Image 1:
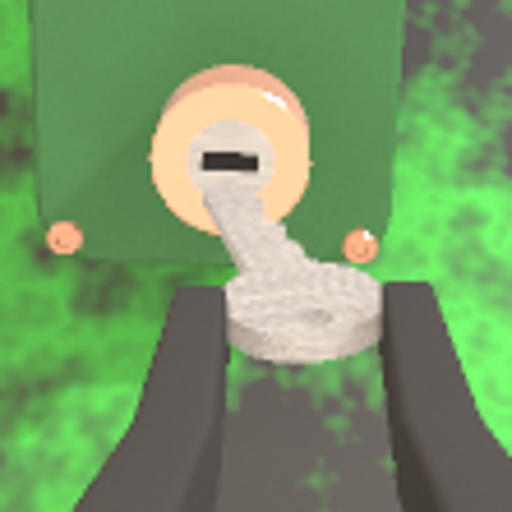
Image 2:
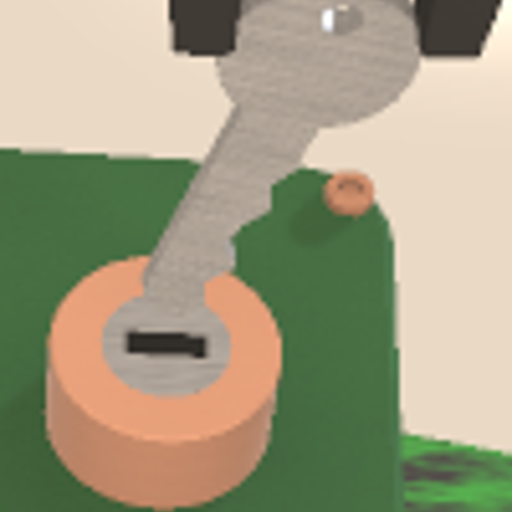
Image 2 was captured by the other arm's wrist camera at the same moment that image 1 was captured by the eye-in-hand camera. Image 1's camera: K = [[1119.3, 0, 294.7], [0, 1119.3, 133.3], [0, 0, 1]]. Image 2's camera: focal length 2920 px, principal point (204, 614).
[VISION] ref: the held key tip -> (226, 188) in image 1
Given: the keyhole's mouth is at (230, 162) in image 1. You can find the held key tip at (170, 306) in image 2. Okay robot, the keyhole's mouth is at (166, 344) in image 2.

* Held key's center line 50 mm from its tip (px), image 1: (320, 336)
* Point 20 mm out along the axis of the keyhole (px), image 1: (224, 206)
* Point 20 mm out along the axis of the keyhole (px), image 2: (180, 228)
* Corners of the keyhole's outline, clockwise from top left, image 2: (124, 330), (208, 335), (208, 358), (124, 353)
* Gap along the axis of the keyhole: 8.6 mm
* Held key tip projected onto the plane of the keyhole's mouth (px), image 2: (164, 354)
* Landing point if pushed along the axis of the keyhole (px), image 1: (229, 170)
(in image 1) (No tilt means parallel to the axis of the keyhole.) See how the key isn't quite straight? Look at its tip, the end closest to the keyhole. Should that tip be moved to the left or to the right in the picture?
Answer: Right
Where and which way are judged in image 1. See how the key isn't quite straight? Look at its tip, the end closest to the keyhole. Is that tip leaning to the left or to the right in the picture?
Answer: Left
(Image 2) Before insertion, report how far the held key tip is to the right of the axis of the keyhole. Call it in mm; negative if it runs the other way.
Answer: -0.1
